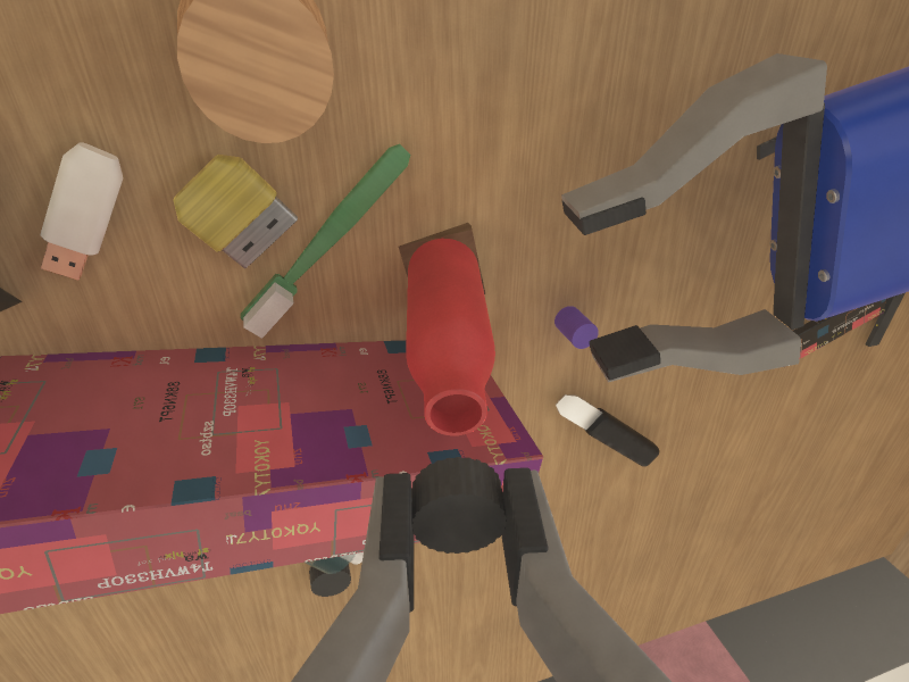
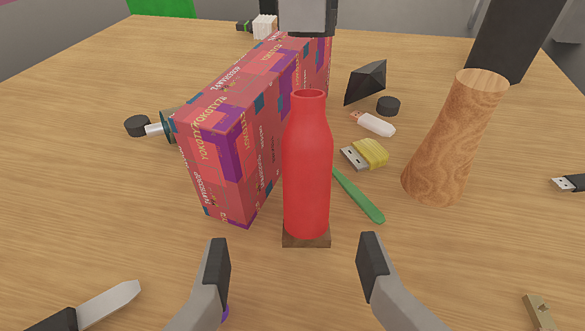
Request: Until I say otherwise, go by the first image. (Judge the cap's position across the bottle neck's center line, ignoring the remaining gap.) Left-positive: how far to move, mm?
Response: -1.7 mm
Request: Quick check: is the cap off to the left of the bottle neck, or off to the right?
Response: It's off to the left.
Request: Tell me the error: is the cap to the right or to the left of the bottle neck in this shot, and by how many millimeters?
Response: To the left, 1.7 millimeters
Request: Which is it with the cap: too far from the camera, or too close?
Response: Too close to the camera, 0.8 mm.
